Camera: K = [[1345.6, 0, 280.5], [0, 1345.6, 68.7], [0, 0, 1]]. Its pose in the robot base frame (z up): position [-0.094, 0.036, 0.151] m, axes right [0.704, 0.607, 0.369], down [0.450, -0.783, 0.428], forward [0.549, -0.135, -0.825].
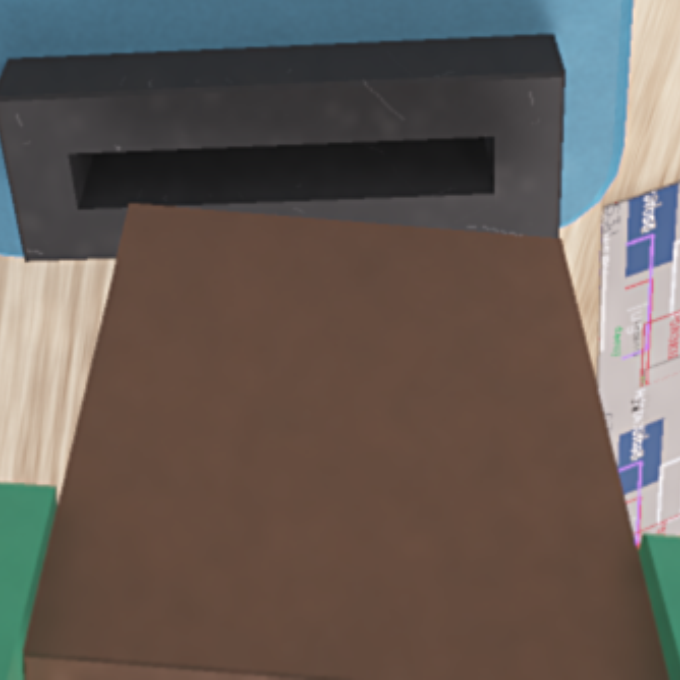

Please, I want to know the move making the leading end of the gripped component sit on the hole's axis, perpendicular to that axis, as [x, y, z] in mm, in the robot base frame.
[-6.3, -1.4, -2.4]
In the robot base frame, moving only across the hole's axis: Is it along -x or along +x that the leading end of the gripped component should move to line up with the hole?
-x
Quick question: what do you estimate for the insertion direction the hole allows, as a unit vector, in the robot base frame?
[0.28, 0.29, -0.91]
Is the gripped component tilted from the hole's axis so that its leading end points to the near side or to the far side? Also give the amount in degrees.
0°
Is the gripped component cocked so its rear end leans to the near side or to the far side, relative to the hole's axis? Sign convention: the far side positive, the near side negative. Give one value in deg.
0
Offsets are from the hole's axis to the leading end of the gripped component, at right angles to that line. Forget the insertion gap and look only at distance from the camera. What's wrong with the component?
Too far from the camera.
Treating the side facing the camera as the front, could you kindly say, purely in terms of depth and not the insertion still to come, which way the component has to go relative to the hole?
Toward the front
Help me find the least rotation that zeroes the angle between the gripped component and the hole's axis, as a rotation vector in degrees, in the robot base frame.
[0, 0, 0]
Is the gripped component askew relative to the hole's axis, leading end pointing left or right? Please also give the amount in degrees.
0°
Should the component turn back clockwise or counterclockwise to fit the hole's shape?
counterclockwise
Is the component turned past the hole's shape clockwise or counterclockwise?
clockwise
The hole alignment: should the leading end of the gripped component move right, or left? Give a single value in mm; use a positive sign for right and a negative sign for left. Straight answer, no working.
-6.2
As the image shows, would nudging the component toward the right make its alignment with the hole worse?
Yes
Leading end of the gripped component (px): [342, 244]
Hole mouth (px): [281, 173]
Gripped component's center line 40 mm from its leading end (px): [344, 584]
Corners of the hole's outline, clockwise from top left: [67, 153], [495, 136], [494, 194], [77, 209]
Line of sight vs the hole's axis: 34°
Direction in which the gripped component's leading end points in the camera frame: [0.04, -0.48, 0.87]
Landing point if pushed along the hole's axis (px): [342, 200]
